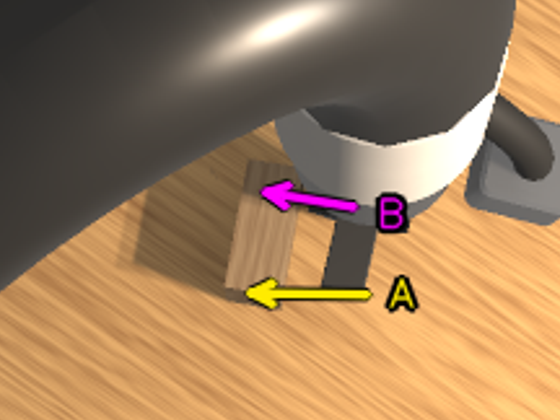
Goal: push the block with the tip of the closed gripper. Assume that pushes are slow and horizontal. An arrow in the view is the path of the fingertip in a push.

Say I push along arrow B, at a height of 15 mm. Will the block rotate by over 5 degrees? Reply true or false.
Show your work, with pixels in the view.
The push goes from [353, 207] to [266, 192].
In the view, it goes mostly left.
The center of mass is at [264, 235].
The push's line passes above the center of mass.
Pushing left, above the center of mass, turns it counterclockwise.
Answer: true
